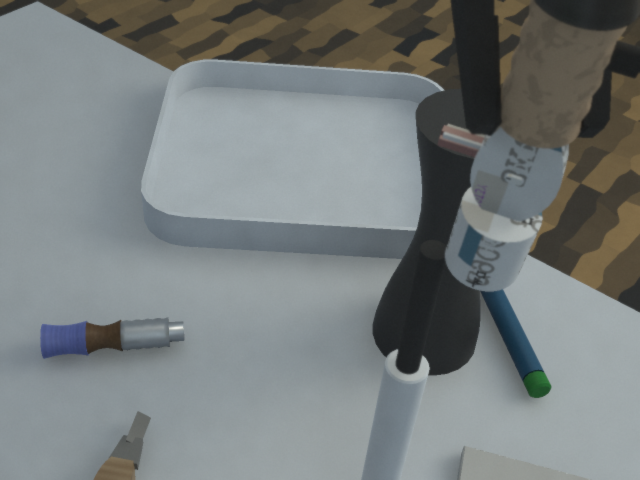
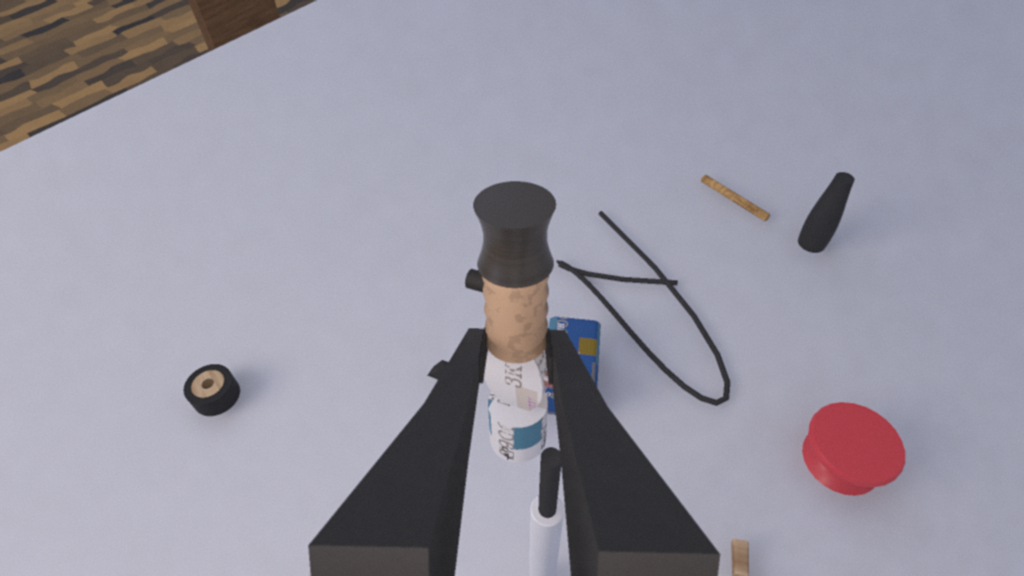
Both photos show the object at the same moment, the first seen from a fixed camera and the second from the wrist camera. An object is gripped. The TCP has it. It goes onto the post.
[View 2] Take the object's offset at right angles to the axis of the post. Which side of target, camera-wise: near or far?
Far.

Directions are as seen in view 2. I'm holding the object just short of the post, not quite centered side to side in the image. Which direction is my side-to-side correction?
Rightward.

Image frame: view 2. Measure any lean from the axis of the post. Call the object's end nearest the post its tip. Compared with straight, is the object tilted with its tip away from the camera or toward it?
It's tilted with its tip toward the camera.

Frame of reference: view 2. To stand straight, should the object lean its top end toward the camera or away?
toward
